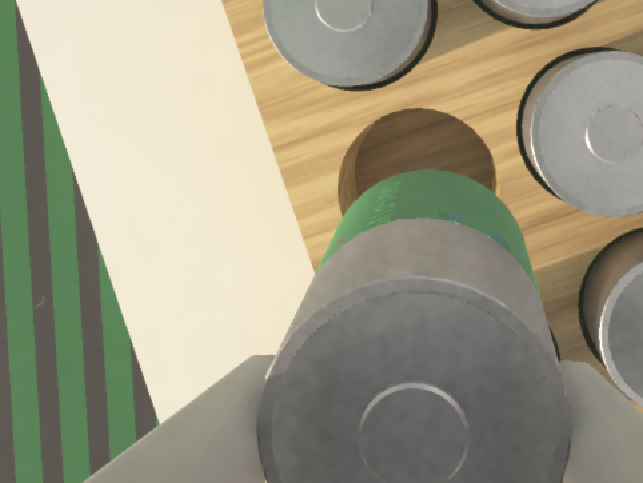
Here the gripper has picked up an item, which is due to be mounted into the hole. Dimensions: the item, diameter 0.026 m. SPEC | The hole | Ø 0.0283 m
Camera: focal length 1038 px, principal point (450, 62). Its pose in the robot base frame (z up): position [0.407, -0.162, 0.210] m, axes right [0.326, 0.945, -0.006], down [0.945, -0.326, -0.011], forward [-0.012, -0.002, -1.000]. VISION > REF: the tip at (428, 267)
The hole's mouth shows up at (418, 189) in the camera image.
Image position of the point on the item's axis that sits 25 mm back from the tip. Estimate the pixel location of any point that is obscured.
(422, 331)
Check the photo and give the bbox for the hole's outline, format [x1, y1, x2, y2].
[337, 108, 499, 270]
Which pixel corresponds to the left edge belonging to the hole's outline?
(337, 189)
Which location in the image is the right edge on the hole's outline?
(499, 189)
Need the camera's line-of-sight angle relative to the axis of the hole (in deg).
7
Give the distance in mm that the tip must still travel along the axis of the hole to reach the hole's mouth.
Hard to tell when looking along the axis: about 33 to 52 mm. A side view would help.
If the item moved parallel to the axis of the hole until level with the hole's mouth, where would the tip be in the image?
(435, 218)
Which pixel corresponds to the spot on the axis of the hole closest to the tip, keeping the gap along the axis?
(405, 228)
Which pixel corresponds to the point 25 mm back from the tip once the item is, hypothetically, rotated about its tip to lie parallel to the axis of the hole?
(422, 311)
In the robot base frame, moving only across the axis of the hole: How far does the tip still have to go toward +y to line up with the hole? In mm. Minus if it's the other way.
-1.2
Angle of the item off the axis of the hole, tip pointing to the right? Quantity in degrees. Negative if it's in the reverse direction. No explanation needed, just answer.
0
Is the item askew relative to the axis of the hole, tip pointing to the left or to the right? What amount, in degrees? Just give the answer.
0 degrees
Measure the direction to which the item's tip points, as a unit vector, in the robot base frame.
[-0.08, 0.02, -1.00]
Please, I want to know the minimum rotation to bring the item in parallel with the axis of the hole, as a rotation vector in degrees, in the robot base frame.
[-1, -5, 0]
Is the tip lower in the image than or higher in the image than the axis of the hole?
Lower
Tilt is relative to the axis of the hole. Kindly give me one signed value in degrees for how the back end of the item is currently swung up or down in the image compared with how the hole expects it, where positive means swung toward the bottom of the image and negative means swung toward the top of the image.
+5°
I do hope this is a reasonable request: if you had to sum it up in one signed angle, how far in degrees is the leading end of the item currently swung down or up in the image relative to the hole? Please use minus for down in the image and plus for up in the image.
+5°
